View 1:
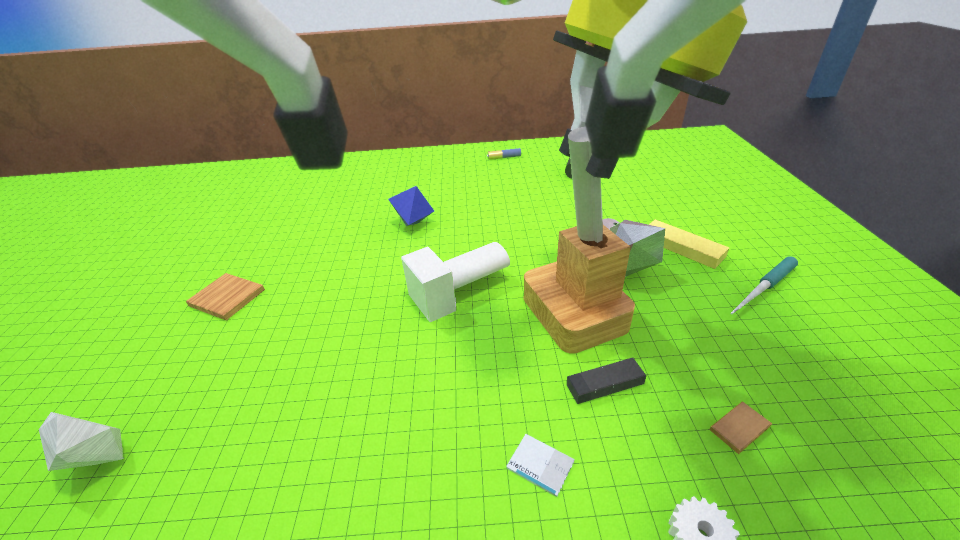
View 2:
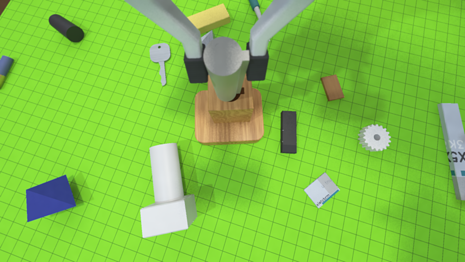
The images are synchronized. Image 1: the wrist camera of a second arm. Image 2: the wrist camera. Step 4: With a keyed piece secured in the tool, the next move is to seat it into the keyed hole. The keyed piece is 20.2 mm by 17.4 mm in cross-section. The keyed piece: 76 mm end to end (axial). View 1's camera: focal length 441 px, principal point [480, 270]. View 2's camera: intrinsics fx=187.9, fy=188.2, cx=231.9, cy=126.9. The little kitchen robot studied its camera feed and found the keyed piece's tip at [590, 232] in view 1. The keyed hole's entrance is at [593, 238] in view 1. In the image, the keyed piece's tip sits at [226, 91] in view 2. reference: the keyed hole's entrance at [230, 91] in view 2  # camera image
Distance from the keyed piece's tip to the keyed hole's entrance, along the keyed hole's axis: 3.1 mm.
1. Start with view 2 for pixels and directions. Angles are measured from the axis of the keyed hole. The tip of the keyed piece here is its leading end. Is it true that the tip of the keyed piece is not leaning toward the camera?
Yes

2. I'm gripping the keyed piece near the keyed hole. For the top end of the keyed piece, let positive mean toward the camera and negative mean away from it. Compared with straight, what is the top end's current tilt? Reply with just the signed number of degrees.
12

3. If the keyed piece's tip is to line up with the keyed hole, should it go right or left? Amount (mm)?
Right, 3.3 mm

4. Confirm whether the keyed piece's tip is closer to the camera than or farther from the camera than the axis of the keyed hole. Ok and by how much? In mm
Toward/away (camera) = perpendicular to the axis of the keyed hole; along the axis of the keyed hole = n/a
Closer, 0.9 mm

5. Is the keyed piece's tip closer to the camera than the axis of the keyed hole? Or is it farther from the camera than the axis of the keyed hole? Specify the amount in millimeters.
Closer, 0.9 mm

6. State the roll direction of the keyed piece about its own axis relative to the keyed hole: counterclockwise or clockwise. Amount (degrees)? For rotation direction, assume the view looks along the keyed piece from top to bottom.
0°
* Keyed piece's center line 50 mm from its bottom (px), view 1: [585, 172]
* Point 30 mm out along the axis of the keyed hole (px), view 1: [598, 200]
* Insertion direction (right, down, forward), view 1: [0.05, 0.79, 0.62]
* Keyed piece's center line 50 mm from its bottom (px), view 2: [224, 73]
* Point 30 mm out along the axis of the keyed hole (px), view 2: [228, 74]
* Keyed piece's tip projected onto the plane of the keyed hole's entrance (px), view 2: [226, 92]
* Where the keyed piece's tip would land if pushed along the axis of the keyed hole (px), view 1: [589, 236]

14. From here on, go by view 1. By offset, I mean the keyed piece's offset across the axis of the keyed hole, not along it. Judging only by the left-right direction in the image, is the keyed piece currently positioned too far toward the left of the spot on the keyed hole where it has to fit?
Yes

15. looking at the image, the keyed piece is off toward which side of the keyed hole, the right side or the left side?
the left side

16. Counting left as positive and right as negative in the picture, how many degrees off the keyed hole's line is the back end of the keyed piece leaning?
8°

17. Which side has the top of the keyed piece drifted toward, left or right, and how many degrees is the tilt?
Left, 8°
